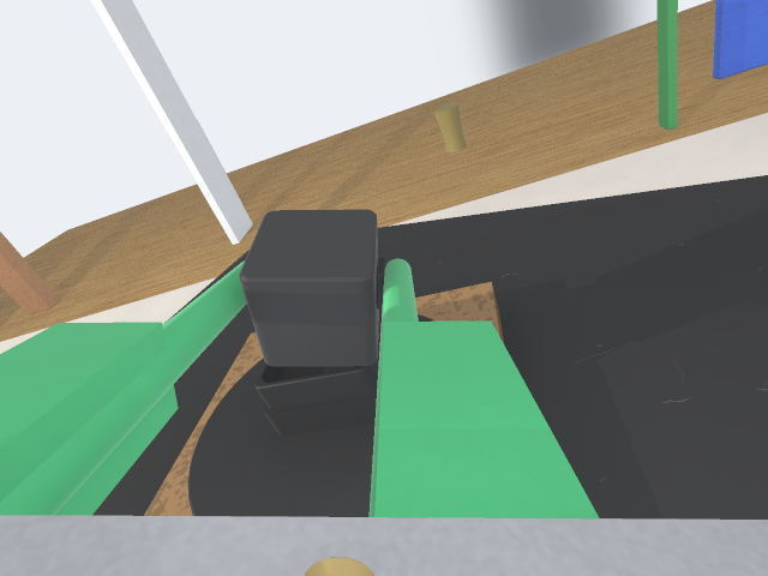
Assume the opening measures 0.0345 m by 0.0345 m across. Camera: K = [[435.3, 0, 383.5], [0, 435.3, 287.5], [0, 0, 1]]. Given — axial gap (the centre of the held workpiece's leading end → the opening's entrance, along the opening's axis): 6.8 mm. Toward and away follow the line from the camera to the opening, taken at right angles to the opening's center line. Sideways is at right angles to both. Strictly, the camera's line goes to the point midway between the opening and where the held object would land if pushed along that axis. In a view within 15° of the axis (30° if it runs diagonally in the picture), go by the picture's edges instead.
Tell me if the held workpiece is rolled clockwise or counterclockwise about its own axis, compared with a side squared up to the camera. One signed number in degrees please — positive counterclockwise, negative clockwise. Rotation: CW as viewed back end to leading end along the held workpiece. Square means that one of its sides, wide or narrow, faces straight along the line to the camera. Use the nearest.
-12
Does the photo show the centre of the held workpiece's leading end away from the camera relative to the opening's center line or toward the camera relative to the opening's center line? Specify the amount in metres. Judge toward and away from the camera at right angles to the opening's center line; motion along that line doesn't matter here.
Toward, 0.0064 m
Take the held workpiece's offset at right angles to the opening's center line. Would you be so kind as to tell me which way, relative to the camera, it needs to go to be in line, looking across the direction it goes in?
Away from the camera
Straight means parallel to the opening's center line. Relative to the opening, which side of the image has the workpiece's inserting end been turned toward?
Left
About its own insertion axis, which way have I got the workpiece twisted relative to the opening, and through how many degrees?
Counterclockwise, through 5 degrees.
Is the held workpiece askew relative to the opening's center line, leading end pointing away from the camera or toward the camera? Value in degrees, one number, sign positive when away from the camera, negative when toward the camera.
16
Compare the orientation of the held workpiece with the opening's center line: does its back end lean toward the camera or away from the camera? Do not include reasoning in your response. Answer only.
Toward
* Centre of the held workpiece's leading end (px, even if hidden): [326, 326]
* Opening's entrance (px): [322, 337]
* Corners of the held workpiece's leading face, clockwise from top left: [285, 293], [377, 293], [375, 365], [265, 366]
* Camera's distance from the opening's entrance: 14.3 cm
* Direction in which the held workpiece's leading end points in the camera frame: [0.02, 0.76, 0.65]
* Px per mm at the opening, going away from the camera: 1.6
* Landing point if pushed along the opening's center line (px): [334, 343]
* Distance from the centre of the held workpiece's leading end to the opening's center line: 0.0069 m
